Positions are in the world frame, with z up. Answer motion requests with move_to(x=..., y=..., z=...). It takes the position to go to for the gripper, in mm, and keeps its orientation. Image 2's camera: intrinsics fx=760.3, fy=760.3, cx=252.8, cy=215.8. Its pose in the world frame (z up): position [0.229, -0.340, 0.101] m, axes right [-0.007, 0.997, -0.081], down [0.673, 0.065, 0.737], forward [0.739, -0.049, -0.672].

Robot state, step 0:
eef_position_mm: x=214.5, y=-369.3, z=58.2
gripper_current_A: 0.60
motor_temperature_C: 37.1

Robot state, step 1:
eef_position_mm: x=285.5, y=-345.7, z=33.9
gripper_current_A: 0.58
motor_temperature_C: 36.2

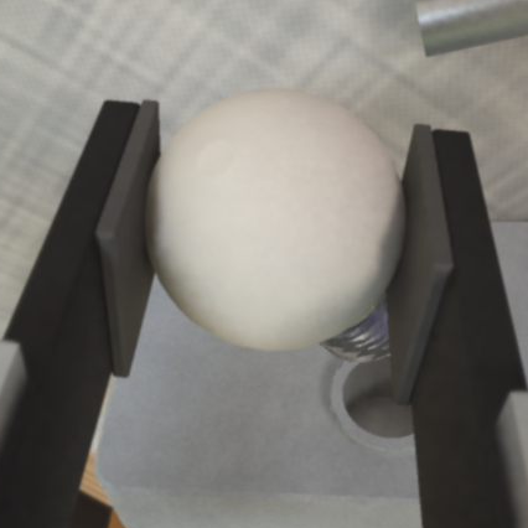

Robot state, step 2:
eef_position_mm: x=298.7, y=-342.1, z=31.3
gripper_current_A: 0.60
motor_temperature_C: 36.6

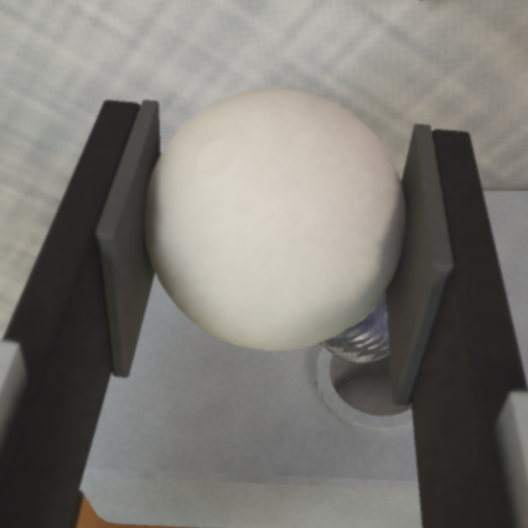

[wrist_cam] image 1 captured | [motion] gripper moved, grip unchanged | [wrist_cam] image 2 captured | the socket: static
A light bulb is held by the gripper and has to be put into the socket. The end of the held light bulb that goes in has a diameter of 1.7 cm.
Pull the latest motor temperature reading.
36.6 C

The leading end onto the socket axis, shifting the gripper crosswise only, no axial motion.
move_to(x=298.4, y=-338.9, z=27.3)

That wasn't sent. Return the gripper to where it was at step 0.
move_to(x=214.5, y=-369.3, z=58.2)
